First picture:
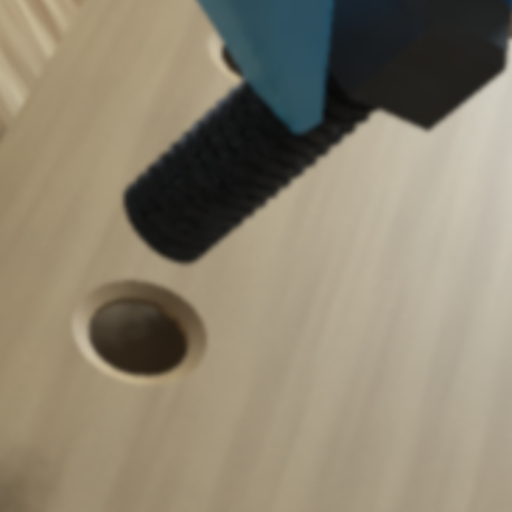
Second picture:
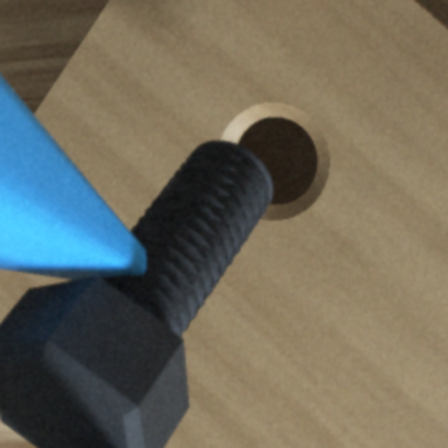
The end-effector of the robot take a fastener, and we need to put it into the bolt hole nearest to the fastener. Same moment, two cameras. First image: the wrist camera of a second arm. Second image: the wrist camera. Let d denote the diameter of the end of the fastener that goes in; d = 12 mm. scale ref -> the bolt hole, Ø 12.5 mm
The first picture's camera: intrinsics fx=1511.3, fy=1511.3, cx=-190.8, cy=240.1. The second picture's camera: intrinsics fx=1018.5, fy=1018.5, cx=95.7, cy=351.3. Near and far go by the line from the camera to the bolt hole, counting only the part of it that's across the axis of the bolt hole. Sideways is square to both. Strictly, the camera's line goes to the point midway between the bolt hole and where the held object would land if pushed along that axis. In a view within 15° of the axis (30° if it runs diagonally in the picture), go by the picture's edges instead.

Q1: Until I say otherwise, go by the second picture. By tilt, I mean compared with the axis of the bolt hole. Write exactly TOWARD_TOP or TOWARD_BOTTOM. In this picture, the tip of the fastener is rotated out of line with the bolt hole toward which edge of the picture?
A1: TOWARD_TOP
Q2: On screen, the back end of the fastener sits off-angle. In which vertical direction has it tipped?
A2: Down
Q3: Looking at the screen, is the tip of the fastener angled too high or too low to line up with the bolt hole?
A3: Too high
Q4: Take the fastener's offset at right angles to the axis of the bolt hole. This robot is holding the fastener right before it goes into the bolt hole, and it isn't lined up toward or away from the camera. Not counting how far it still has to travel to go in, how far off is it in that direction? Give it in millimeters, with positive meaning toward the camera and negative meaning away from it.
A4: +0.9 mm
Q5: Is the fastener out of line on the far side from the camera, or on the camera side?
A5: On the camera side, 0.9 mm.
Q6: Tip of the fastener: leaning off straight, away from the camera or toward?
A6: Toward
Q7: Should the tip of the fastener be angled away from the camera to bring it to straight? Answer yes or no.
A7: yes
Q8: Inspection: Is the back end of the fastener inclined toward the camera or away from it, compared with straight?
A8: The back end is inclined 19° away from the camera.
